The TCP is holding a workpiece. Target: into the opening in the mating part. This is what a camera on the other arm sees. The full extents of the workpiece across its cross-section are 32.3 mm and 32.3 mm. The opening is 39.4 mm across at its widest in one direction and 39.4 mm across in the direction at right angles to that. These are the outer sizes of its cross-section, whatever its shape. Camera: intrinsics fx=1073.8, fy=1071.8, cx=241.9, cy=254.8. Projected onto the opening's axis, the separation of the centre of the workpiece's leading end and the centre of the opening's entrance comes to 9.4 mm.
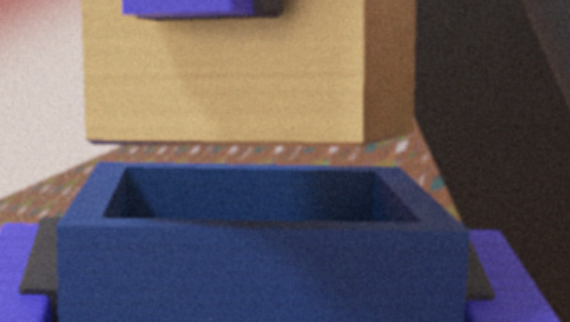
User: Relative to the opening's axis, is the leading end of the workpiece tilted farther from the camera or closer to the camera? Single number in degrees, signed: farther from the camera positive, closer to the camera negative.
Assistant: -5
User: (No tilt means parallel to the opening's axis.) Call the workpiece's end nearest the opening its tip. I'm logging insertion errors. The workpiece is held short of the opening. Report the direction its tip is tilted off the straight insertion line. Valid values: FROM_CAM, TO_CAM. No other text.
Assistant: TO_CAM
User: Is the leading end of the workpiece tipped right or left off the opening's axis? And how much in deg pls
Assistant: Right, 2°
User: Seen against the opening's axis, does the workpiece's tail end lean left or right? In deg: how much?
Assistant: Left, 2°
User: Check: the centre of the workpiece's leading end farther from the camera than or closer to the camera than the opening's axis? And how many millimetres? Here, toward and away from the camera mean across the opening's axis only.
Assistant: Closer, 15.6 mm
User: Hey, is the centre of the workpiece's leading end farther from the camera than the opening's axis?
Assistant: No
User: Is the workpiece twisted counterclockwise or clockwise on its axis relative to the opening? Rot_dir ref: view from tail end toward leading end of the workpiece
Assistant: Clockwise
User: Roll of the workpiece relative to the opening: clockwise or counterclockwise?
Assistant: Clockwise
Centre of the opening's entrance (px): [255, 191]
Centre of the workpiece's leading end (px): [261, 139]
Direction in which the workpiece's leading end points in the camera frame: [0.01, 0.99, 0.15]
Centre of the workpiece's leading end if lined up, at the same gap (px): [257, 124]
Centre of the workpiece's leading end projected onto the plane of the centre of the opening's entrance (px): [259, 213]
